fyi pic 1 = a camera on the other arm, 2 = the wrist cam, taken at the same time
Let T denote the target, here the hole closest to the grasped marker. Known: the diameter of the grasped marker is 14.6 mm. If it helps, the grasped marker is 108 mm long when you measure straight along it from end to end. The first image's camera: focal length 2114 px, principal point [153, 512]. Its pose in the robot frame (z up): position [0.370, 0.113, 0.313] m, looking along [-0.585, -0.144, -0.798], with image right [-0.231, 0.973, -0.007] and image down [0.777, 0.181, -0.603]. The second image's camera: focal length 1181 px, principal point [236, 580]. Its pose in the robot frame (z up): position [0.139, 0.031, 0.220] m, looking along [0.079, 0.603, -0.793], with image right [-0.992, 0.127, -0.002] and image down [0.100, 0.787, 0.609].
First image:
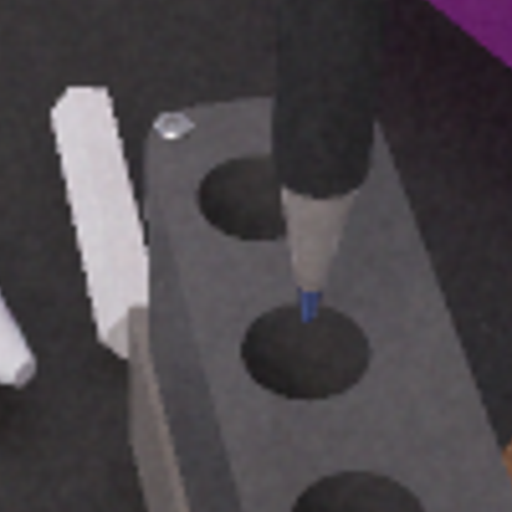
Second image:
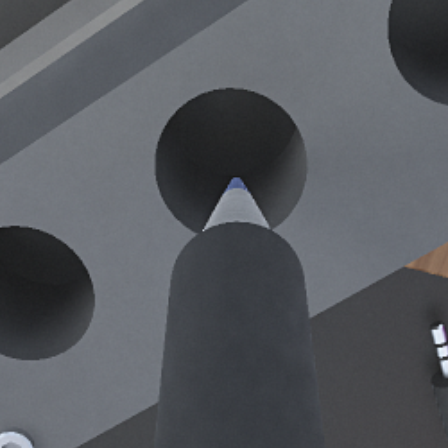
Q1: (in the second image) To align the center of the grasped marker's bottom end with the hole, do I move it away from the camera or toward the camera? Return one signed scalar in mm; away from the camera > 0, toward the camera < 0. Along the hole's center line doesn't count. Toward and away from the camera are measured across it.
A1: 0.3
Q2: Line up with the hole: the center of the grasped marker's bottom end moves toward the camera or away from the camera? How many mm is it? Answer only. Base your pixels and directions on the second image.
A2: Away, 0.3 mm
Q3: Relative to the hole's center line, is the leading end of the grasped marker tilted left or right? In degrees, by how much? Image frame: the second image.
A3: 0 degrees
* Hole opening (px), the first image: [305, 351]
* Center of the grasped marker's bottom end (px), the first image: [307, 319]
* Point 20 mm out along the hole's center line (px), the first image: [312, 263]
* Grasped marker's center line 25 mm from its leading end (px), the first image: [316, 204]
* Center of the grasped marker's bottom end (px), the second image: [236, 182]
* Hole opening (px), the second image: [231, 168]
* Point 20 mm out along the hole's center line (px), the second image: [230, 222]
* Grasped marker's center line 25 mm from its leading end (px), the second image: [237, 257]
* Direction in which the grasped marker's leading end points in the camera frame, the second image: [0.00, -0.61, 0.79]
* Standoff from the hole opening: 6.6 mm
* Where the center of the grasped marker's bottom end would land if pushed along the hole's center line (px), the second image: [236, 166]
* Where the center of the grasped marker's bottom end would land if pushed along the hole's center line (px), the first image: [305, 347]
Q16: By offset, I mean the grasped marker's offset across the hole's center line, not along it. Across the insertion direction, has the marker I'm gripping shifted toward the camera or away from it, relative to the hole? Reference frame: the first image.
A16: It has shifted away from the camera.
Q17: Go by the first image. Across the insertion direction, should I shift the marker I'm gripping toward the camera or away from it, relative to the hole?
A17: I should shift it toward the camera.
